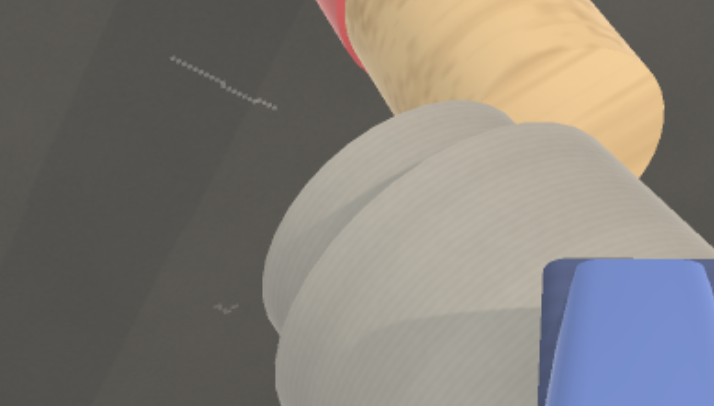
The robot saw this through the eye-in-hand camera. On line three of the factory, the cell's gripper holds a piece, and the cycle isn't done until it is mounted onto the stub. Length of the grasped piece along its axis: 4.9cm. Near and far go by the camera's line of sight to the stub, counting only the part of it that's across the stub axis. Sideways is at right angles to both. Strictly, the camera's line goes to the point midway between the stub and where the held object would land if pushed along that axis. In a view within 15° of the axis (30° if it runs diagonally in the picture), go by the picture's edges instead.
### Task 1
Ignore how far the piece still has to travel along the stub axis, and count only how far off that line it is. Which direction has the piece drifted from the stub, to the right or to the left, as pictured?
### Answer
It has drifted to the left.

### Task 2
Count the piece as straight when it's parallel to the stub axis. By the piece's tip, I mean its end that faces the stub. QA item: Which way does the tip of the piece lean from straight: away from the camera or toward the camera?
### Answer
The tip leans 8° toward the camera.

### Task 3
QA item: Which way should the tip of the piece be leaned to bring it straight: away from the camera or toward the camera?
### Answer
The tip should be leaned 8° away from the camera.

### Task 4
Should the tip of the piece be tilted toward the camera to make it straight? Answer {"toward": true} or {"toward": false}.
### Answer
{"toward": false}

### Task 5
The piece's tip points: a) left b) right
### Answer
a

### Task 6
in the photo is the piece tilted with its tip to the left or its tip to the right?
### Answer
left
